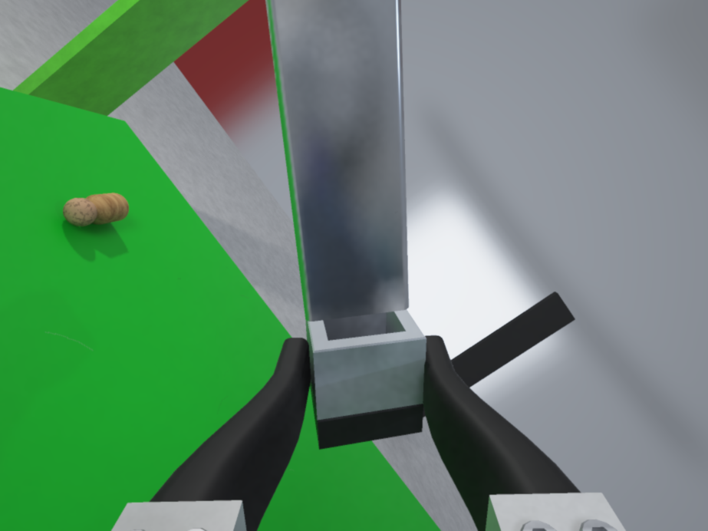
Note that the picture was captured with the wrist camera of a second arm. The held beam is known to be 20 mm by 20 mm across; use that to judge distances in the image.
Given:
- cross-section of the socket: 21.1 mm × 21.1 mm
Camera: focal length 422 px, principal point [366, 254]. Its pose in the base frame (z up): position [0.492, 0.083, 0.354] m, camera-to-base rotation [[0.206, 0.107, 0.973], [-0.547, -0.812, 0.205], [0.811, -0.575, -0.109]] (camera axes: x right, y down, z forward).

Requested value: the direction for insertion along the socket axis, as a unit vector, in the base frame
[0.43, -0.70, -0.57]
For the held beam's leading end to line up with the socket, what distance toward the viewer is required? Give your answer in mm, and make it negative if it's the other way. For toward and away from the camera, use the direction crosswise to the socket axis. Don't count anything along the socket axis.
-27.2
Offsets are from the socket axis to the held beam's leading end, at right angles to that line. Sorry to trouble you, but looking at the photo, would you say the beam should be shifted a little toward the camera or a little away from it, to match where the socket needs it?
away
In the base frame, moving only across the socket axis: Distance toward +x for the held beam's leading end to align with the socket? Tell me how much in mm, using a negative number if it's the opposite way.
24.1
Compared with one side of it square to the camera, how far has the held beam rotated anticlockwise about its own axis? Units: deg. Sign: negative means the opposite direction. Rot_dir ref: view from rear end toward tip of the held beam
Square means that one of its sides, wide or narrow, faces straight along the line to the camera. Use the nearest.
5
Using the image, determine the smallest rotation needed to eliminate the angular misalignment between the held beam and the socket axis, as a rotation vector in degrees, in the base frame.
[2, 2, 0]
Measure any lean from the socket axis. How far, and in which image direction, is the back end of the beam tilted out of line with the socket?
3° to the left
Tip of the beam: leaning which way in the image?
Right
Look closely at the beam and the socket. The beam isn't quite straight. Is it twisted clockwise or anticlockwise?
clockwise
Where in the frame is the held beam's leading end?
[352, 293]
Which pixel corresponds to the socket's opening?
[359, 317]
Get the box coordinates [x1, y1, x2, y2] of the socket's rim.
[319, 297, 406, 340]
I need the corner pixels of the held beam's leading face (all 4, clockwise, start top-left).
[304, 279], [390, 270], [410, 309], [305, 322]
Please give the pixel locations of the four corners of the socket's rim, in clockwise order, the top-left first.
[319, 304], [386, 297], [406, 331], [328, 340]
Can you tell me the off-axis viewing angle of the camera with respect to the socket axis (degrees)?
62°
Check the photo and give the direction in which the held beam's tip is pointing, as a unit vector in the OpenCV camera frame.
[0.06, 0.93, 0.35]
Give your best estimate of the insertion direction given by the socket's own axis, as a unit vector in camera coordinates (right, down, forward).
[0.01, 0.94, 0.34]
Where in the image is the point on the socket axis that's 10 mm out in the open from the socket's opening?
[359, 285]
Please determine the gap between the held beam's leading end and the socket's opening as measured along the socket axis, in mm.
20.4 mm
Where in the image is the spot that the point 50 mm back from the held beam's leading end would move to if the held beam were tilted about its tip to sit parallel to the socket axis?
[346, 24]
